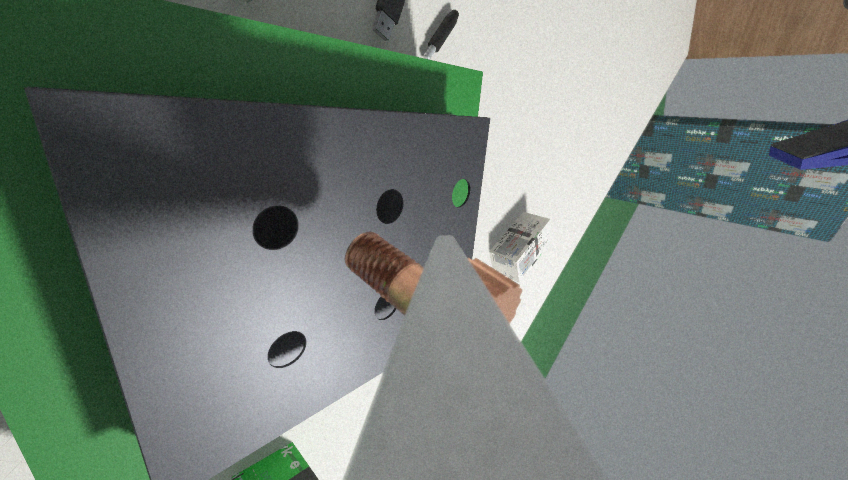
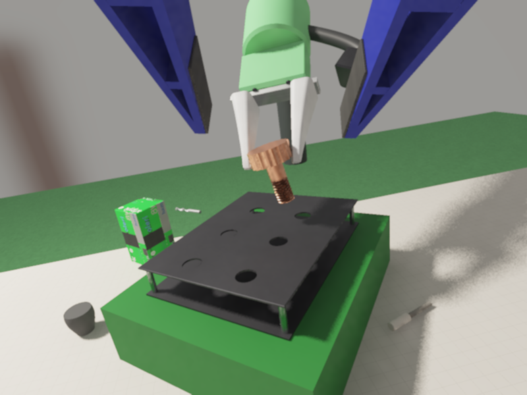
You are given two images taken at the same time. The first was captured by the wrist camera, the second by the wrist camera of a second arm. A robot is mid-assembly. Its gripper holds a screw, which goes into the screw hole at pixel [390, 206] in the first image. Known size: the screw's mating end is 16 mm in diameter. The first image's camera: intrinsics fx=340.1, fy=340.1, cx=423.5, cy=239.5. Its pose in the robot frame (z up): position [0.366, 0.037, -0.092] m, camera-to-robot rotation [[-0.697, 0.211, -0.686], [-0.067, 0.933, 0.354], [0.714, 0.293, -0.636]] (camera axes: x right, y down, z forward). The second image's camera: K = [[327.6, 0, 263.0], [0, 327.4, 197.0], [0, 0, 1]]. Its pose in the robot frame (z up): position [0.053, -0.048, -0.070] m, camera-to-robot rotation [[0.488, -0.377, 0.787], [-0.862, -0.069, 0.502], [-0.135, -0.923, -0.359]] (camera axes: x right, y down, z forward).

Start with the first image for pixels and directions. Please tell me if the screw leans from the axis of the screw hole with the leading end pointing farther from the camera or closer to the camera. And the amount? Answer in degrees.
closer, 9°

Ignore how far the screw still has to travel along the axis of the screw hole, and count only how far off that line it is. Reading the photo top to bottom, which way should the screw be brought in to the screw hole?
Toward the top

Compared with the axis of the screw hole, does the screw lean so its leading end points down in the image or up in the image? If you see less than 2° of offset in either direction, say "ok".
up

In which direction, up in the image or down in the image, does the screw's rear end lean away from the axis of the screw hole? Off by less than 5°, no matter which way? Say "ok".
down

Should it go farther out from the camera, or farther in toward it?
Farther out from the camera, 26.7 mm.

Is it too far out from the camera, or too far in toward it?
Too far in toward the camera, 26.7 mm.

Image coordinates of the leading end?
[361, 250]

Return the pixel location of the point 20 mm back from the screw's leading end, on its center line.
[400, 280]

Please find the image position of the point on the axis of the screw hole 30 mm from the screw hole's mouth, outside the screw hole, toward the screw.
[438, 223]

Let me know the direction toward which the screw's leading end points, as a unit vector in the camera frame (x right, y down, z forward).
[-0.72, -0.47, 0.50]

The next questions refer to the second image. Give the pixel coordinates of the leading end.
[286, 200]

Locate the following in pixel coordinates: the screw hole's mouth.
[278, 241]

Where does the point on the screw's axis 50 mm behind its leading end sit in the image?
[268, 149]

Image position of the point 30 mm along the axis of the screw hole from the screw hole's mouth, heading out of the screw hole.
[274, 209]

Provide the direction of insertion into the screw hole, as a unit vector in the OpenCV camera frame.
[0.14, 0.92, 0.36]

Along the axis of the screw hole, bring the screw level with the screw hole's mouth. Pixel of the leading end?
[289, 223]

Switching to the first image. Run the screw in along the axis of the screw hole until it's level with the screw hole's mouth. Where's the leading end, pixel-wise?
[326, 231]
